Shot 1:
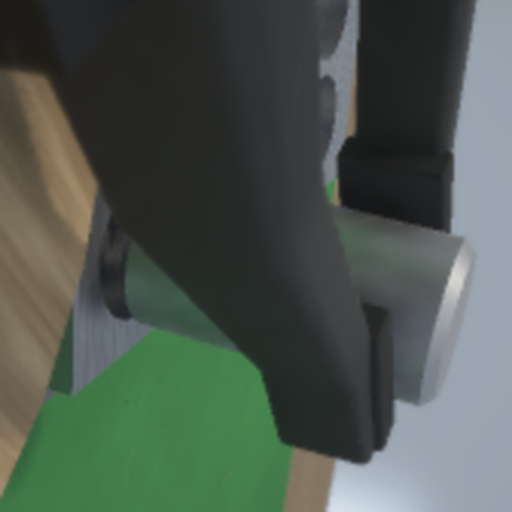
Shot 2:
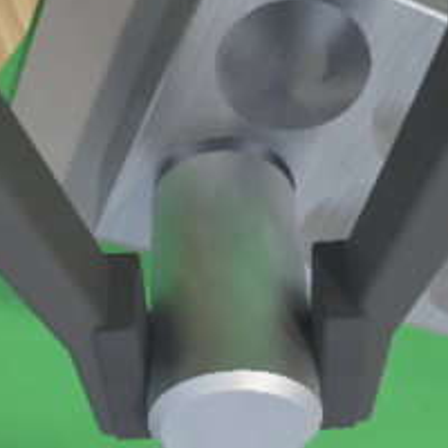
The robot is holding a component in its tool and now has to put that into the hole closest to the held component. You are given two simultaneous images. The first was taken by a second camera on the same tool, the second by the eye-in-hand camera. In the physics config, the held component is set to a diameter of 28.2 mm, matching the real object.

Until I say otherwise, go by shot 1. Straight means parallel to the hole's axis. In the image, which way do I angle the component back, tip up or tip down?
Tip down
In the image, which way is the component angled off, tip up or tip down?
Tip up
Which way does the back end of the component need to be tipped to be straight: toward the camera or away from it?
The back end needs to be tipped toward the camera.
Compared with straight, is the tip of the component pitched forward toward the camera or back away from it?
The tip is pitched forward toward the camera.
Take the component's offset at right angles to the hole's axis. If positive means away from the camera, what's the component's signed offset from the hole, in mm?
-1.0 mm
